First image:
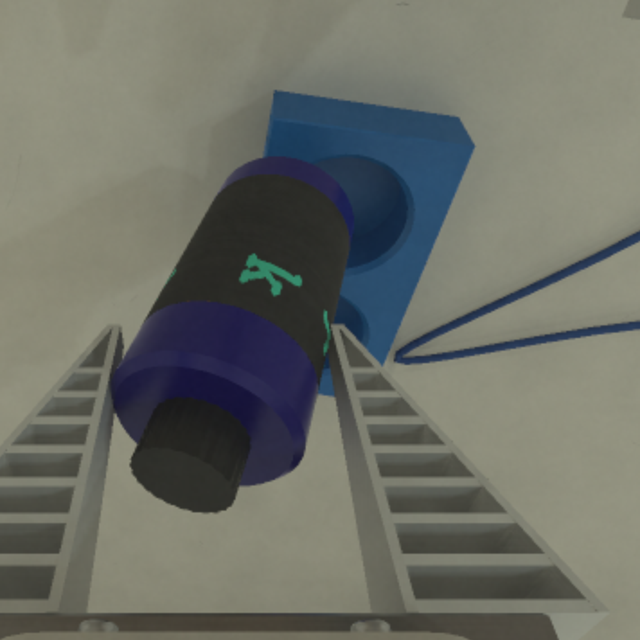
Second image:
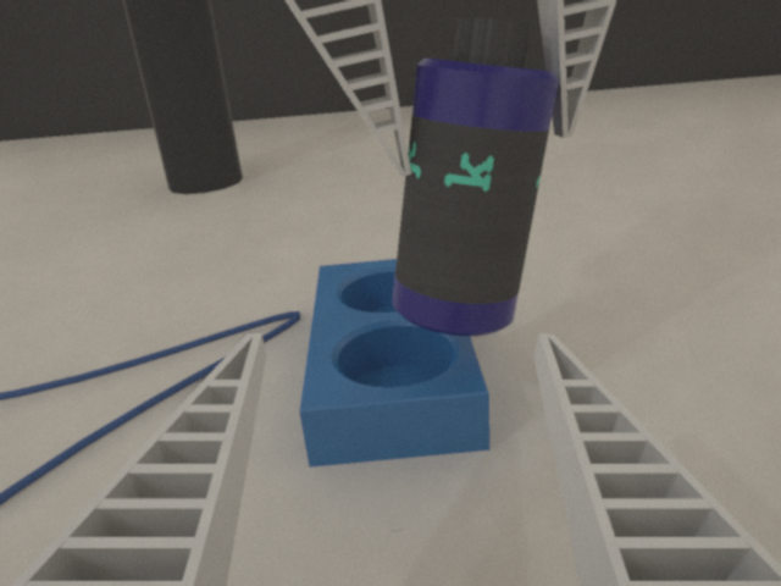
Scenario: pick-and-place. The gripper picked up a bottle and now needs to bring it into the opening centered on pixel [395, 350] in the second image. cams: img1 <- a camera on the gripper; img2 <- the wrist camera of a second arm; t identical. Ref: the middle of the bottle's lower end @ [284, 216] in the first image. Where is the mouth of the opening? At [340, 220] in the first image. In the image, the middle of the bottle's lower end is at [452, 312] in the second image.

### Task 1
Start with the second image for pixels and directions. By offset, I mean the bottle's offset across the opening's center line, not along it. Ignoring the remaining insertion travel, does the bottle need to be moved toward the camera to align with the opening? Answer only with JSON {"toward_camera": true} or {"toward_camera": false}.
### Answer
{"toward_camera": false}

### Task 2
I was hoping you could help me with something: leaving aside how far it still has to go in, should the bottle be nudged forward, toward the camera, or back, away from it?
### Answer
back

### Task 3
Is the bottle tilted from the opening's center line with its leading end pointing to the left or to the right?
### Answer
Left

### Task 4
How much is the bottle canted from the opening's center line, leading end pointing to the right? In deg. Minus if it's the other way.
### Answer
-10.0

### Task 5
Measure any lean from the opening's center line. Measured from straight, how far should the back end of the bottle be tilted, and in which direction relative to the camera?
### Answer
4.8°, toward the camera

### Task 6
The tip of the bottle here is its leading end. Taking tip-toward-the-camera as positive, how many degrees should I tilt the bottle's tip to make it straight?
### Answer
-4.8 degrees
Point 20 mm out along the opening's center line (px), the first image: [344, 253]
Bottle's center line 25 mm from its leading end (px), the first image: [265, 265]
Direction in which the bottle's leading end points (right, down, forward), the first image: [0.30, -0.63, 0.71]
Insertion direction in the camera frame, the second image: [0.08, 0.89, 0.44]
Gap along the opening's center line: 18.9 mm
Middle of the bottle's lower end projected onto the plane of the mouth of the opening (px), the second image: [453, 357]
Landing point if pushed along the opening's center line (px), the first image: [285, 187]
